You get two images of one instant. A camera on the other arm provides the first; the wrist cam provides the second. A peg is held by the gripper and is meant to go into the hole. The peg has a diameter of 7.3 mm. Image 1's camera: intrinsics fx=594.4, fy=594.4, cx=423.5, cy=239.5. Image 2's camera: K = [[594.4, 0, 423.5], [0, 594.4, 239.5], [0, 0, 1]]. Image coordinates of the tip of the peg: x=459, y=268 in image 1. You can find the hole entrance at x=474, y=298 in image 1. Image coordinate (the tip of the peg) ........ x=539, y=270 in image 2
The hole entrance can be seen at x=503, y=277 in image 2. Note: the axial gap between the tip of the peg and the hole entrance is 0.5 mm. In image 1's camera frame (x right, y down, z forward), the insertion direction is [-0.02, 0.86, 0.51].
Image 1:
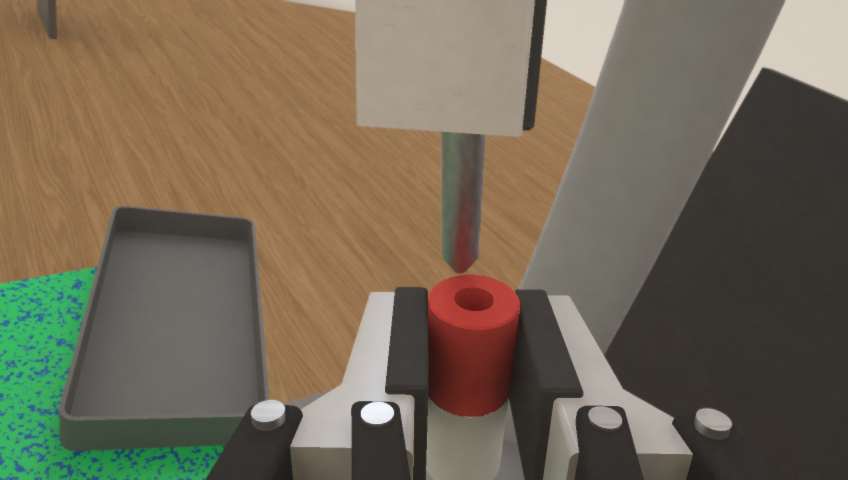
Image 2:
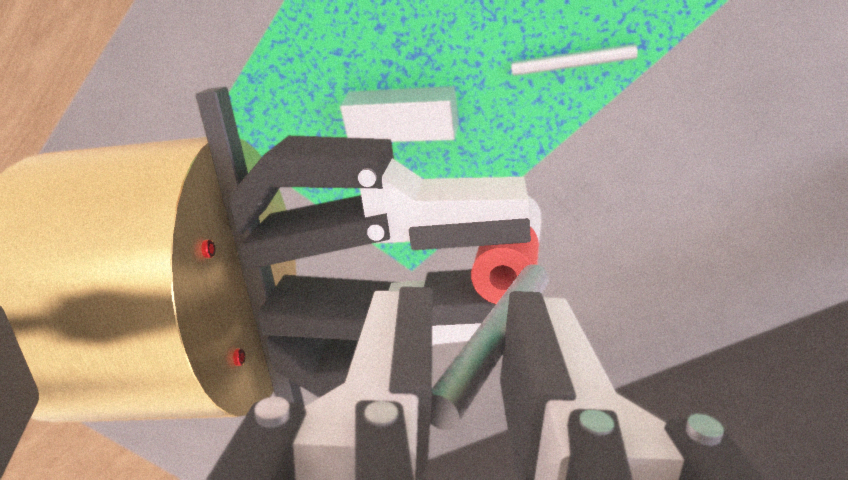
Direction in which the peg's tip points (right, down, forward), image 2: [0.44, -0.36, 0.82]
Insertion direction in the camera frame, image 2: [0.21, -0.40, 0.89]
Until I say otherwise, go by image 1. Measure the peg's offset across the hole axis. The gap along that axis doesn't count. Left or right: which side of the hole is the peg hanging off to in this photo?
left
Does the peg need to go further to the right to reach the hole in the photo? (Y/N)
Y
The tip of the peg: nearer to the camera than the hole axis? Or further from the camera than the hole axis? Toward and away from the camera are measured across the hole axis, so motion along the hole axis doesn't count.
Further
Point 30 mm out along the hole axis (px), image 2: x=491, y=340
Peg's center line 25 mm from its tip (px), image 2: x=508, y=314
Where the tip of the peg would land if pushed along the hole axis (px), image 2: x=539, y=269
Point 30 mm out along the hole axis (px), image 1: x=485, y=148
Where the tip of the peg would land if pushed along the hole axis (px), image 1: x=459, y=270
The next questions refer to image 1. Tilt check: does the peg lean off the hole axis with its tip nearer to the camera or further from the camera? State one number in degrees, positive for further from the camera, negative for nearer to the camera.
14
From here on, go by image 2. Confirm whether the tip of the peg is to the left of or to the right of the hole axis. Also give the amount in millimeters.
9.1 mm right
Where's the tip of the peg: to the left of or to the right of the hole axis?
Right
